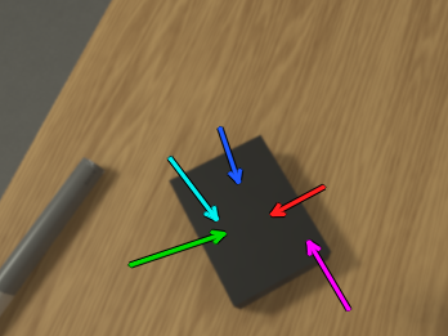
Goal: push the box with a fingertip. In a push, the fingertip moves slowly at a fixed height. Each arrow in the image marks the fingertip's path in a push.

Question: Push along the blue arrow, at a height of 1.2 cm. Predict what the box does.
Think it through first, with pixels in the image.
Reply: The push goes from [220, 128] to [238, 181].
In the image, it goes mostly down.
The center of mass is at [250, 221].
The push's line passes through the center of mass.
Pushing down, through the center of mass, slides it with almost no turn.
Answer: It slides along with almost no turn.
